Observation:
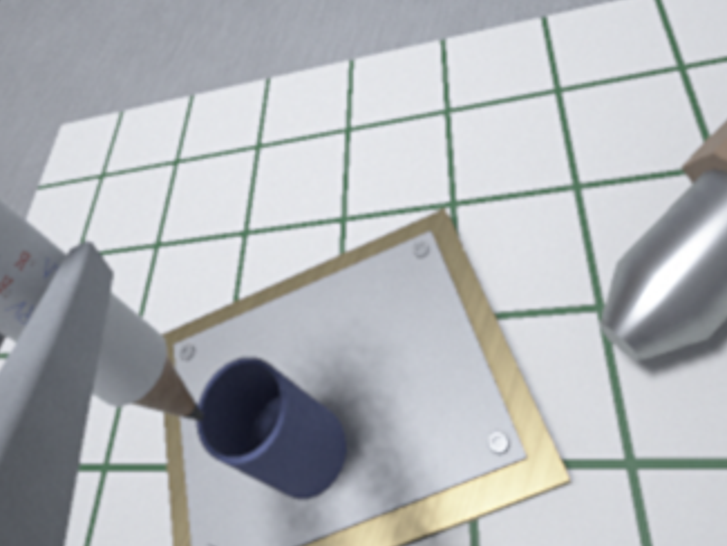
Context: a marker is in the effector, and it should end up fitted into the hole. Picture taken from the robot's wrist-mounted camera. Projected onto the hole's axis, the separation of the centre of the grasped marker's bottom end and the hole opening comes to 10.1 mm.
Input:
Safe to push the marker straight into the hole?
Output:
Not yet. Tilt the marker's rear end 4° down in the image and 4° closer to the camera, pivoting on its leading end. Shift the marker 0.7 cm up in the image and 0.2 cm closer to the camera. Then slide it straight in.
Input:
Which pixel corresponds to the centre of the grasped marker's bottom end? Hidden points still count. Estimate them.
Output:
(201, 417)
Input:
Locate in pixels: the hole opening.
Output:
(240, 407)
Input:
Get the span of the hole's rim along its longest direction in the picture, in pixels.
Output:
99
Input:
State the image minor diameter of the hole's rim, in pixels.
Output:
77
